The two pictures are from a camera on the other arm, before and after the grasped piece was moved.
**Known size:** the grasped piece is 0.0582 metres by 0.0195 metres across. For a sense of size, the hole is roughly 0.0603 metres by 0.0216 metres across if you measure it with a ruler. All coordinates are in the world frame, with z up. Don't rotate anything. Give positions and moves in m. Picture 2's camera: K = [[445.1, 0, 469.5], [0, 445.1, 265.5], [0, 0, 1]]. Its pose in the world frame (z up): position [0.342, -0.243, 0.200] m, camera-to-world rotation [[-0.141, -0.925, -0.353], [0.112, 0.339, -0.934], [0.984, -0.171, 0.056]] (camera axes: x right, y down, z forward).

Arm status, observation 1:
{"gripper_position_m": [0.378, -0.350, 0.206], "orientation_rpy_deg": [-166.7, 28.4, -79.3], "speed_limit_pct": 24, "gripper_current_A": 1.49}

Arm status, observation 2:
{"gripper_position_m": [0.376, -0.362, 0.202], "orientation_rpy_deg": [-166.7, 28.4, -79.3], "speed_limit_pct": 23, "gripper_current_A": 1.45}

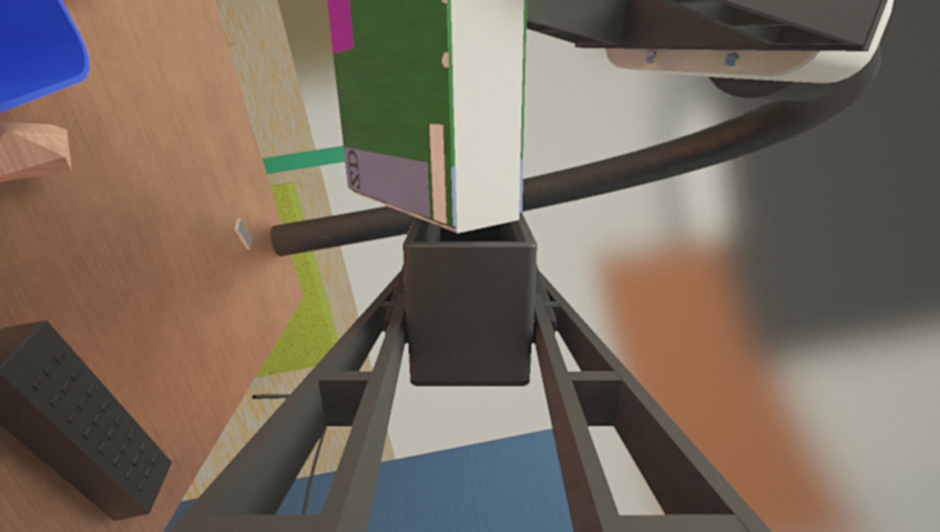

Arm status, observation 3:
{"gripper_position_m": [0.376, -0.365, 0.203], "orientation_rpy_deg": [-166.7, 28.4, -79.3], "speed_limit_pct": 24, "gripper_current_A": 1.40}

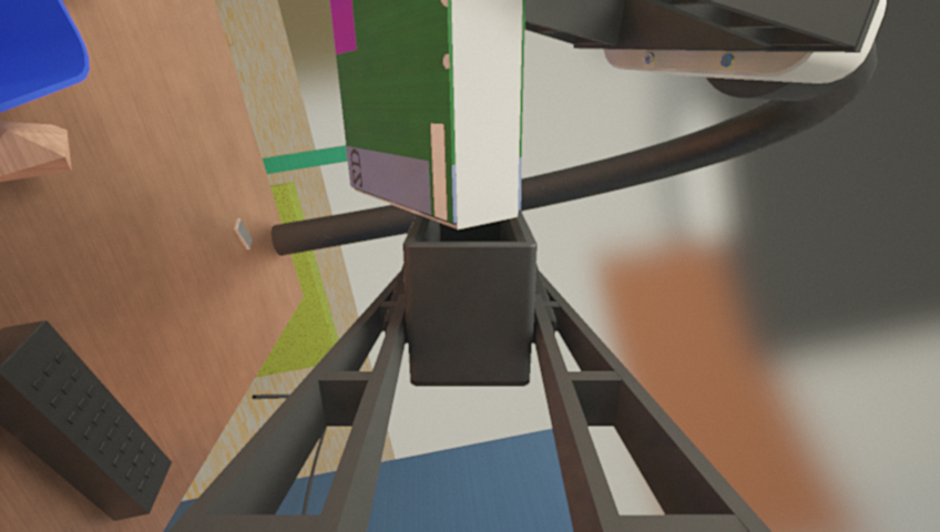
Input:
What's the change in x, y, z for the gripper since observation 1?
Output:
[-0.002, -0.015, -0.003]
